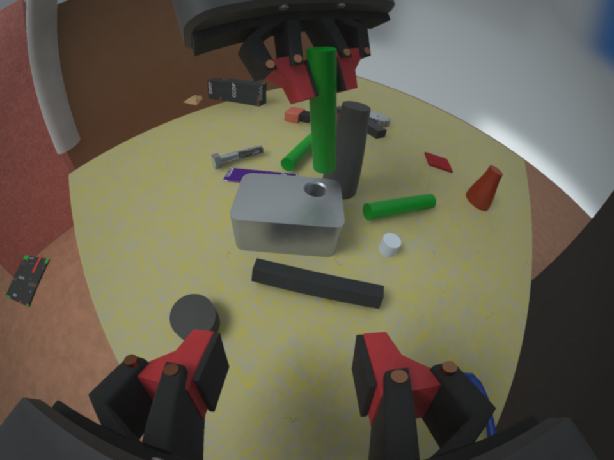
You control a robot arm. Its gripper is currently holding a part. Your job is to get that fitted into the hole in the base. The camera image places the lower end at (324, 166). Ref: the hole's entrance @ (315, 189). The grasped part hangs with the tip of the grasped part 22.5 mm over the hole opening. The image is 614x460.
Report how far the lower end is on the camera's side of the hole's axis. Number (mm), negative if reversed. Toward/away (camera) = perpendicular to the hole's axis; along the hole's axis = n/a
1.0
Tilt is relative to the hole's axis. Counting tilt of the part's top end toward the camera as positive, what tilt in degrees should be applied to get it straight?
-6°
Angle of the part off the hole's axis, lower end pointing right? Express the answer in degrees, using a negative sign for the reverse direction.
8
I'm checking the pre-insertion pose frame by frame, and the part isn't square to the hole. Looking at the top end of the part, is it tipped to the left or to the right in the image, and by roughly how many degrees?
To the left, about 8°
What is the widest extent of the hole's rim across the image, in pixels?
21
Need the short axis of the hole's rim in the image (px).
13
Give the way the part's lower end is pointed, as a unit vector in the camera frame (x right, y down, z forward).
[0.06, 0.58, 0.81]
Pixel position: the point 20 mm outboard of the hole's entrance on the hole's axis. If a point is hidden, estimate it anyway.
(318, 167)
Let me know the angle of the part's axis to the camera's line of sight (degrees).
52
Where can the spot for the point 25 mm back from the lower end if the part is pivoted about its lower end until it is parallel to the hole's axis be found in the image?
(329, 135)
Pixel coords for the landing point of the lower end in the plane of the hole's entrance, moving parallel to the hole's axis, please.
(320, 190)
